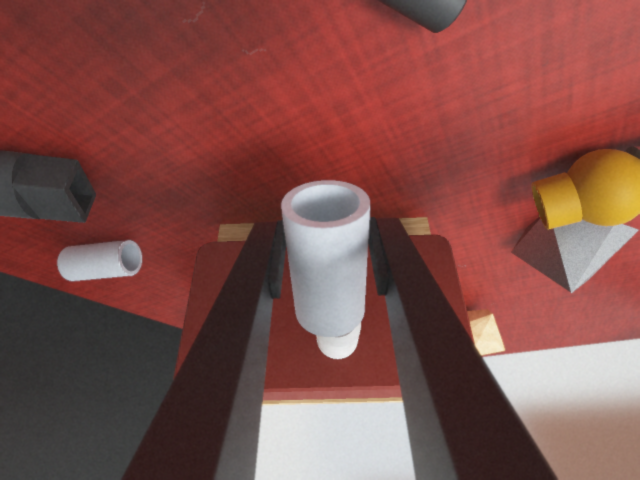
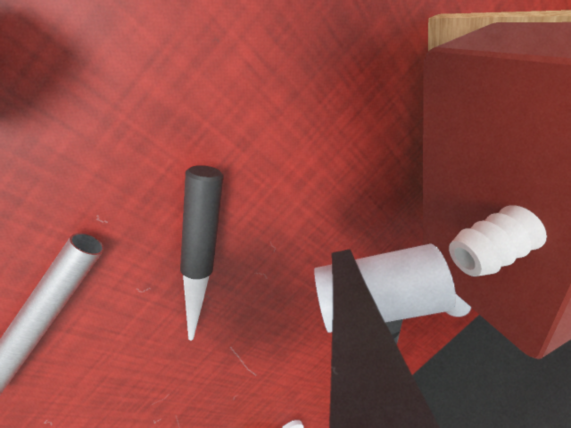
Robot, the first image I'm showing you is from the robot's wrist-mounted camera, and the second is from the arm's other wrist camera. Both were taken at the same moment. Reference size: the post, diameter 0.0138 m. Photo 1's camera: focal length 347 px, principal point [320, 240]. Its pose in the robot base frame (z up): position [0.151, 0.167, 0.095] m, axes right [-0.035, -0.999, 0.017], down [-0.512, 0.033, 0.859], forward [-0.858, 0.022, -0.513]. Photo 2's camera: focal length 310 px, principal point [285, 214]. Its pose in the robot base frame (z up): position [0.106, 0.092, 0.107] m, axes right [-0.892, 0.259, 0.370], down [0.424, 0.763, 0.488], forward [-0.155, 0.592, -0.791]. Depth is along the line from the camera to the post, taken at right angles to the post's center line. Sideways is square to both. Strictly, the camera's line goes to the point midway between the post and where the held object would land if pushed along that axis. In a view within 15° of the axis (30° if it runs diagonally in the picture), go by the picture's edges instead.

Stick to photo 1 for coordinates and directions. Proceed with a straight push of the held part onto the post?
Not yet. Tilt the held part's tail end 21° towards the camera, pivoting on its leading end. Move the held part 2.2 mm right. Then guide it straight on.
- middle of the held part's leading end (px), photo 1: [329, 308]
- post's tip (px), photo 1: [337, 318]
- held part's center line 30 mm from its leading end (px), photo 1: [326, 216]
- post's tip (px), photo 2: [464, 258]
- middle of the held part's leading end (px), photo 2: [440, 276]
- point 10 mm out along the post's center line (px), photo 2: [434, 275]
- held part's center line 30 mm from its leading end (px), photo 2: [333, 296]
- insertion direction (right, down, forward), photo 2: [0.89, -0.42, 0.16]
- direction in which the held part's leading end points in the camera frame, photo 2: [0.96, -0.23, -0.14]
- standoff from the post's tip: 7.8 mm
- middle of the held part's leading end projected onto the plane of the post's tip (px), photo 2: [463, 263]
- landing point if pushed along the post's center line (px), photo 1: [330, 318]
